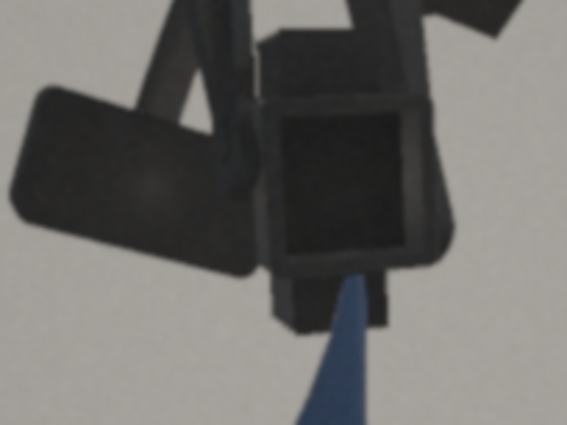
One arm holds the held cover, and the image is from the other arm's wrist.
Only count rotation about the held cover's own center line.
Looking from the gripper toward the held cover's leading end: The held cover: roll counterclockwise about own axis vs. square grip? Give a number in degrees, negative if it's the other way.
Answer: -20

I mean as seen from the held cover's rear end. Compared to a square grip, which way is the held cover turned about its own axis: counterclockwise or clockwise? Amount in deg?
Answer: clockwise, 20°

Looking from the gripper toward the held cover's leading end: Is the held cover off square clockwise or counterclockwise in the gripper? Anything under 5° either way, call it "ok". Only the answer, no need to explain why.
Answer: clockwise

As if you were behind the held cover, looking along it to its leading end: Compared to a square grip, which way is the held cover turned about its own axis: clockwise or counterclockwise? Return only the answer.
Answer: clockwise
